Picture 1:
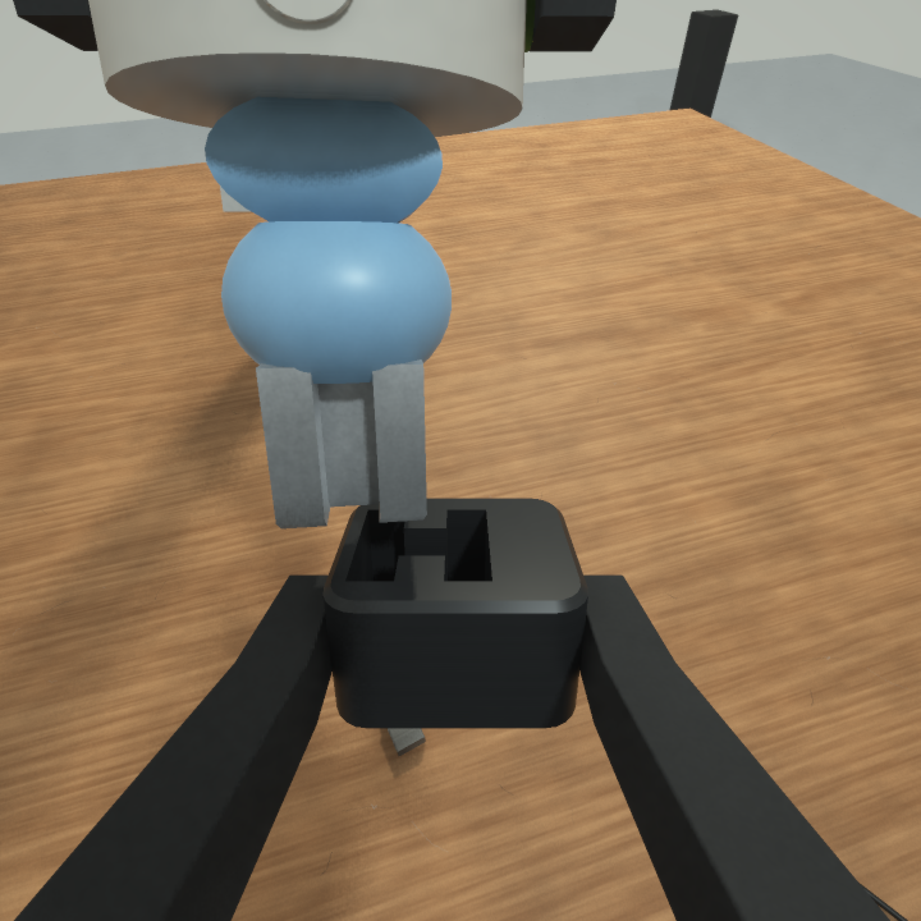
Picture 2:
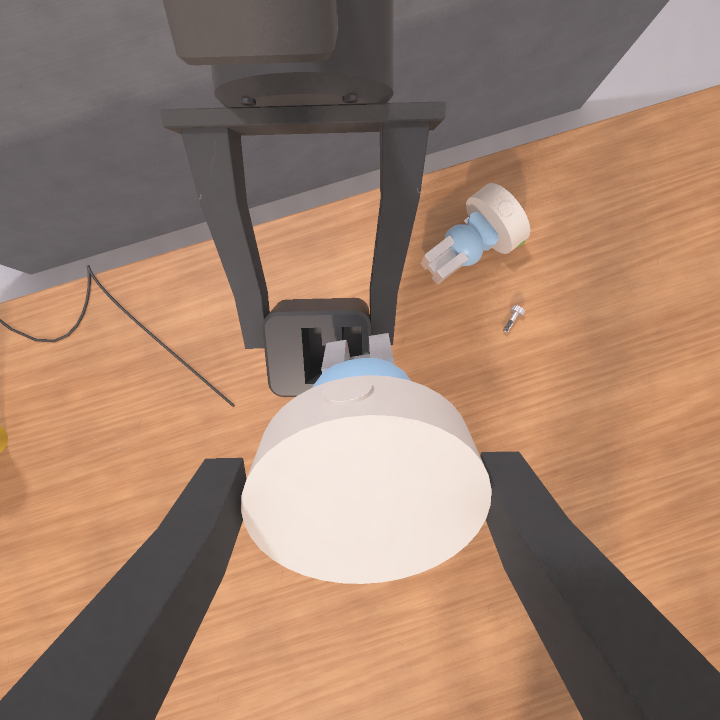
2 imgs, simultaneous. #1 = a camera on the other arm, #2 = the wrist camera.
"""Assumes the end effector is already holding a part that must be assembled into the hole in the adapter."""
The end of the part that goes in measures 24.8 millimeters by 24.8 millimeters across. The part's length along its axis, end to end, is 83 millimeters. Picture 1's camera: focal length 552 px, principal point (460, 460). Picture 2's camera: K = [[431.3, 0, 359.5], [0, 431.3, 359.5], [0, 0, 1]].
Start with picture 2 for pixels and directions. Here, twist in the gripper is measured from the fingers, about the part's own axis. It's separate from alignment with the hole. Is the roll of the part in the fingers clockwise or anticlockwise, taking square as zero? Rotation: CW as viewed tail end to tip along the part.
anticlockwise
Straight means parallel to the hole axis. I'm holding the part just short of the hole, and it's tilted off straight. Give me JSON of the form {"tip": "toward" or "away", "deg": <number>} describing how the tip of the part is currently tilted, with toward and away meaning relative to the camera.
{"tip": "toward", "deg": 3}
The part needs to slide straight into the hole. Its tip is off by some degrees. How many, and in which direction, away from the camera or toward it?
3 degrees, toward the camera.
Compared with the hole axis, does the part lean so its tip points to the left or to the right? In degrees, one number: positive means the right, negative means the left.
0
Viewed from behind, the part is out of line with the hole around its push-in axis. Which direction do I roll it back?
Clockwise
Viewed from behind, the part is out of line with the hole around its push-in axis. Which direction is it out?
Counterclockwise
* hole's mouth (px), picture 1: (423, 541)
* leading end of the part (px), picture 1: (355, 495)
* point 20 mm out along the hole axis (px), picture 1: (420, 445)
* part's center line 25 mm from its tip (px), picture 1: (346, 363)
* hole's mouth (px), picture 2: (332, 355)
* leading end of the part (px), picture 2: (362, 365)
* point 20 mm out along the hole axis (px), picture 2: (329, 372)
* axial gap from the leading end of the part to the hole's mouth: 9.4 mm
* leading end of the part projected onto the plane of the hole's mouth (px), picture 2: (362, 357)
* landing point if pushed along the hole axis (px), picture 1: (359, 538)
